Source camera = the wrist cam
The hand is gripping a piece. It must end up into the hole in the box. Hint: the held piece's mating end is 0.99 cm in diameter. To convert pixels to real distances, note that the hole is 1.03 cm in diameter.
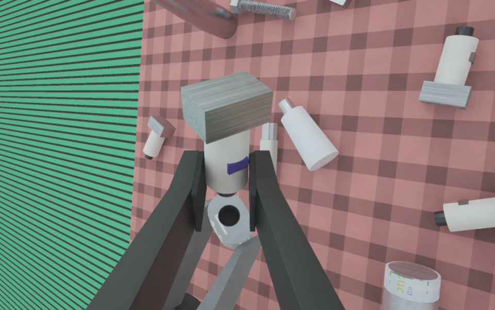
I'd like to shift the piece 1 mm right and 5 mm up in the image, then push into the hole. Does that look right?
Not yet. That move goes the wrong way. Tilt the piece's back end 26° down in the image, pivoting on its tip. Move the piece 1 mm right and 5 mm down in the image. Then push it straight in.

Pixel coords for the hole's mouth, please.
(229, 215)

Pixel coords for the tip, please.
(226, 189)

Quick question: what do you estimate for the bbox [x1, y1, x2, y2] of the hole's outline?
[218, 205, 239, 225]

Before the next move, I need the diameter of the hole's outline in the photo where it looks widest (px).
21 px

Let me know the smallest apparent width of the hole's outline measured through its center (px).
20 px

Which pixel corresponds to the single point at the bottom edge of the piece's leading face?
(226, 197)

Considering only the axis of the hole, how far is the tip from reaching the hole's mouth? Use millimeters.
Can't tell exactly from nearly end-on: probably 12 to 30 mm. A side view would help.

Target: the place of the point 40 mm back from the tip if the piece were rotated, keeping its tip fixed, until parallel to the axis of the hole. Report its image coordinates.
(223, 150)

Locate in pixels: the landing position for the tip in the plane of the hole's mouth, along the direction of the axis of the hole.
(227, 204)

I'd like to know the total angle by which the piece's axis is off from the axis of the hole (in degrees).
26°
